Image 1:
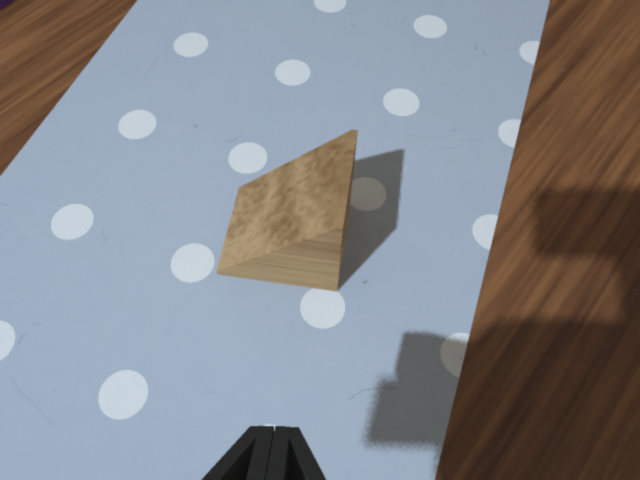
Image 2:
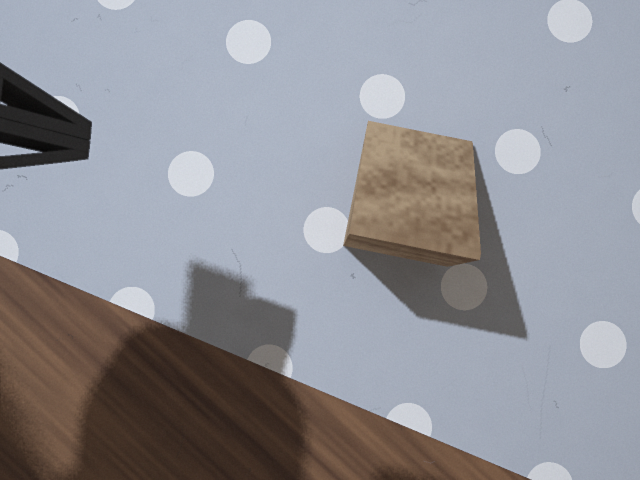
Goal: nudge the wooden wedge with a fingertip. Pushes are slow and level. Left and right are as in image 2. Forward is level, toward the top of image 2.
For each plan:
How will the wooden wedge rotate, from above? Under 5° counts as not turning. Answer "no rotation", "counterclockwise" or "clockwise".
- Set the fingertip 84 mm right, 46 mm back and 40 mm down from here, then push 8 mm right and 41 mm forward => no rotation
